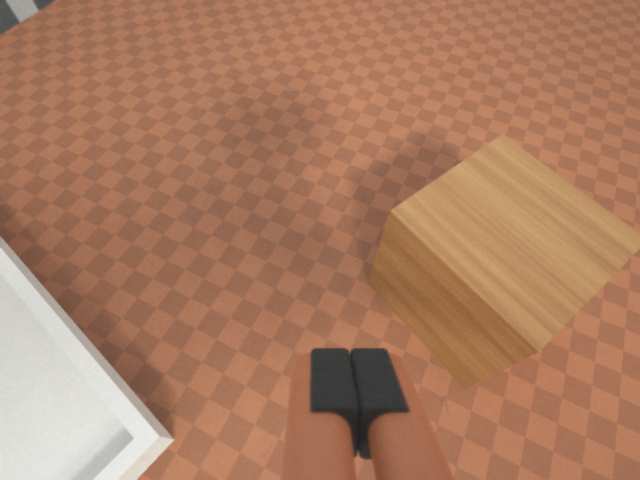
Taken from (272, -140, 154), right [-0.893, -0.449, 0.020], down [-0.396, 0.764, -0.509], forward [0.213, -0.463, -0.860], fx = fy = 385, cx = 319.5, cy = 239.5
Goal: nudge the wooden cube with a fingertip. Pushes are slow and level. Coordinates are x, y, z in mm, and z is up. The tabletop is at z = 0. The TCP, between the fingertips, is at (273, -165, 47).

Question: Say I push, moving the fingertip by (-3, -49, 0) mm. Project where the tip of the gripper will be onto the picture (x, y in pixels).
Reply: (420, 235)

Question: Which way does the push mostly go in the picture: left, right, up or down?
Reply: up

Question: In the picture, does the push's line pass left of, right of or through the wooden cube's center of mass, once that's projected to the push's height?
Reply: Left of it

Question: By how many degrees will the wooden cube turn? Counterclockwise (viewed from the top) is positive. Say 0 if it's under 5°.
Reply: -17
